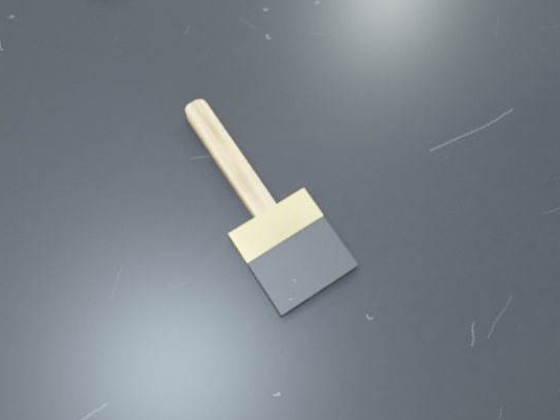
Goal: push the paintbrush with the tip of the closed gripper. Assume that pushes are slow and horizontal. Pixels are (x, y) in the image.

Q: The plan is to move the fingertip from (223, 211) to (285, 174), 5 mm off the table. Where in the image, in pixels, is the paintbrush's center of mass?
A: (270, 218)

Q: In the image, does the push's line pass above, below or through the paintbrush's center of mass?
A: Above it

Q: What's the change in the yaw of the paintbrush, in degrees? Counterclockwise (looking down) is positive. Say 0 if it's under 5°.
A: -32
